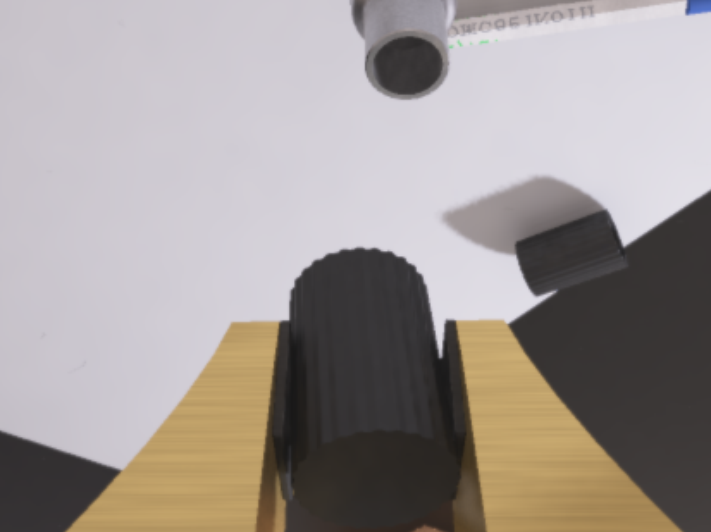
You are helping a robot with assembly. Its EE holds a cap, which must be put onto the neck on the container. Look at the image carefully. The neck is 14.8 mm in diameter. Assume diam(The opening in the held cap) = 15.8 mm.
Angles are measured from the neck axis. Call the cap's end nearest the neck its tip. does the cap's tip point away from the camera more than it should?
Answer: yes
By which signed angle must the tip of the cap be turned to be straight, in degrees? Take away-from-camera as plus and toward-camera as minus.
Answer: -7°
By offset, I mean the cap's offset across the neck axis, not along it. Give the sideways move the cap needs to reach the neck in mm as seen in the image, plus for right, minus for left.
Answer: +9 mm
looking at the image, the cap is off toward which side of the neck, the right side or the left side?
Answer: the left side
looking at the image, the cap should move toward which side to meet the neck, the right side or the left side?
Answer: the right side
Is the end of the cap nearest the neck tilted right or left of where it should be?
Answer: left
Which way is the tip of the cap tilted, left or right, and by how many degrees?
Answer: Left, 4 degrees
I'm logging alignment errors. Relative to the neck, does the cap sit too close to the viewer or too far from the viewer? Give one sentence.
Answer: It sits too far from the viewer.
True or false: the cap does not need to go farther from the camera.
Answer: True
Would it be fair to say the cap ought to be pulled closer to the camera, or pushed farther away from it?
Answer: pulled
